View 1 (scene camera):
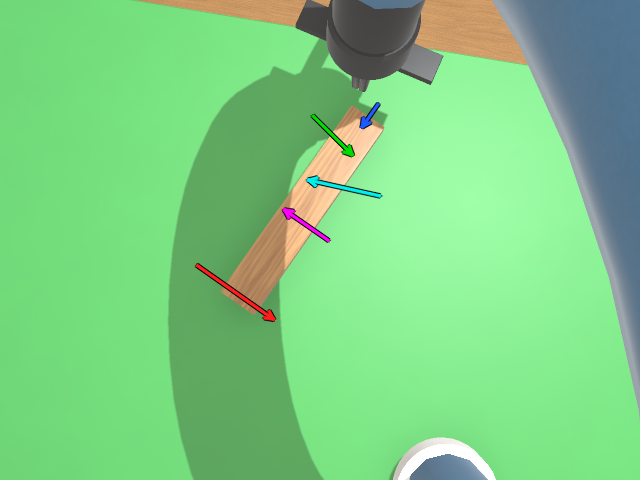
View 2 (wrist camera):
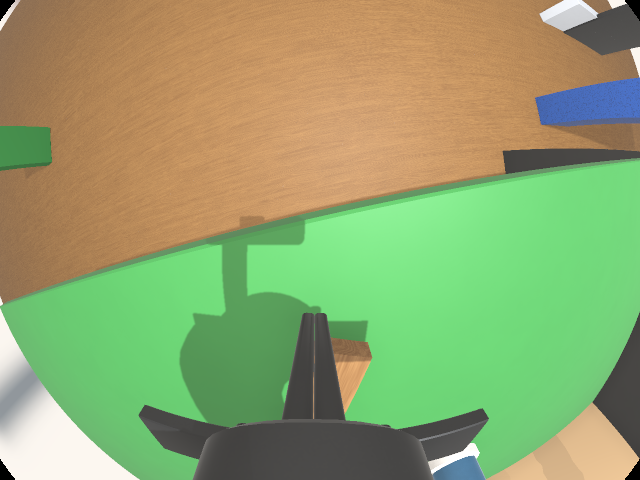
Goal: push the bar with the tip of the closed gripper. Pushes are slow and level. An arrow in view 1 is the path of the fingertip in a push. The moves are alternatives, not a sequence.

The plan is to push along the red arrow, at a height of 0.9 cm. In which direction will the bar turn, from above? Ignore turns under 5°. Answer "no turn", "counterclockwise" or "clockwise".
counterclockwise

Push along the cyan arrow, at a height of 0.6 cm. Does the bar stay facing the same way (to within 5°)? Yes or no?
No

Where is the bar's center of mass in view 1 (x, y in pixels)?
[303, 209]
